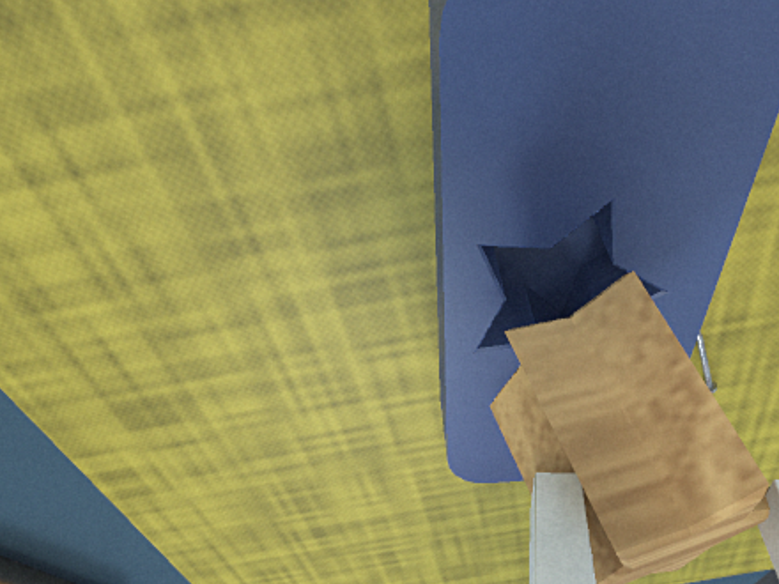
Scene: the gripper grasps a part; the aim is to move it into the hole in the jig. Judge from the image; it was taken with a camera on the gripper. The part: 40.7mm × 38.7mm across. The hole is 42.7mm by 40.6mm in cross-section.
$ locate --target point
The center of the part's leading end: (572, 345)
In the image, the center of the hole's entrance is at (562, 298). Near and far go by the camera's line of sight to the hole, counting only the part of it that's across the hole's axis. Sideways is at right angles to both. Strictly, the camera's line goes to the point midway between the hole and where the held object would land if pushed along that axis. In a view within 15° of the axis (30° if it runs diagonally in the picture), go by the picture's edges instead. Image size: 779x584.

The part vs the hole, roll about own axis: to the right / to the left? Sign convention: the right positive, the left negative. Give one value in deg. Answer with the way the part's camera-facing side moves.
0

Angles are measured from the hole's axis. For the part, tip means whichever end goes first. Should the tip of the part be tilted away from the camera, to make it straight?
Yes

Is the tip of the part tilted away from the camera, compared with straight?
No

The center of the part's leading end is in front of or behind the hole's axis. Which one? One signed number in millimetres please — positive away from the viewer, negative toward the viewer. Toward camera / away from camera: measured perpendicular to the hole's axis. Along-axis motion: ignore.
0.2

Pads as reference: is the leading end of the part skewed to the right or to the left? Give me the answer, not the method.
left

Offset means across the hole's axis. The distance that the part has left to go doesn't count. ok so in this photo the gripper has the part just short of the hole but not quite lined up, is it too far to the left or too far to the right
too far to the left

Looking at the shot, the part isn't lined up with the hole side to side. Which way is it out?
Left
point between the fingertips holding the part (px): (670, 497)
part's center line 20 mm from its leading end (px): (616, 426)
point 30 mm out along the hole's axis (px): (594, 394)
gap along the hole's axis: 15.1 mm
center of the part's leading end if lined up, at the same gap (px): (577, 342)
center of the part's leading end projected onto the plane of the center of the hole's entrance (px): (557, 300)
